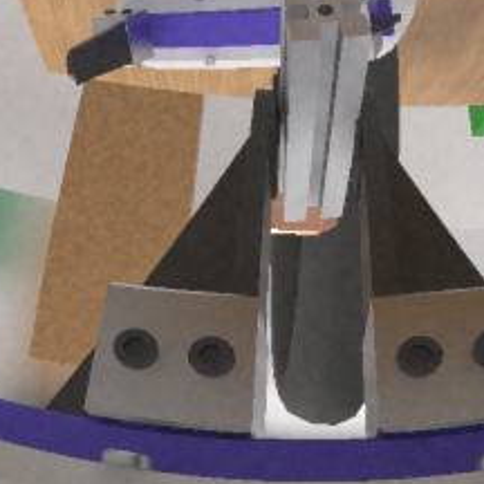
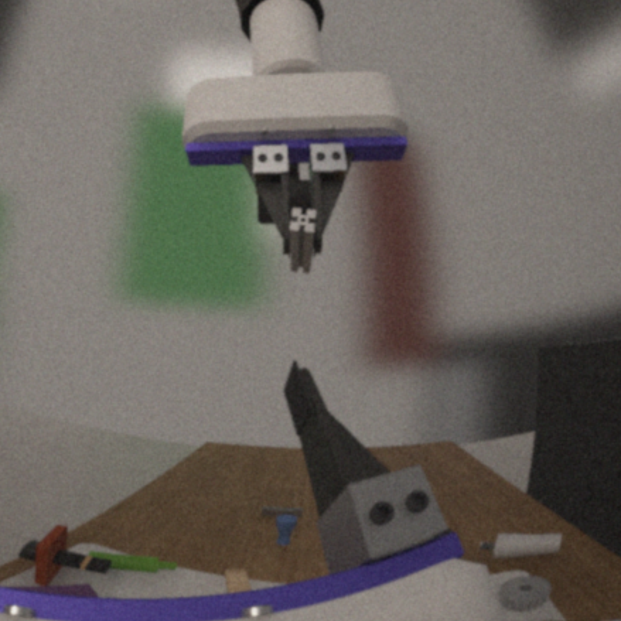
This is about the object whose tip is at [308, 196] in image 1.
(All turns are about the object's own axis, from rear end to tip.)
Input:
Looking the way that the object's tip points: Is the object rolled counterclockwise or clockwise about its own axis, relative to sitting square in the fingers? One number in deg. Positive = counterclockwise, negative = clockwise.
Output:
9
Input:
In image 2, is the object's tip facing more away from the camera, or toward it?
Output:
Toward
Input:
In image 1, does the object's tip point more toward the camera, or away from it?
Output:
Away
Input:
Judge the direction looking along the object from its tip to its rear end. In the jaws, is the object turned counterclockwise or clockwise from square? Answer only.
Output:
Clockwise
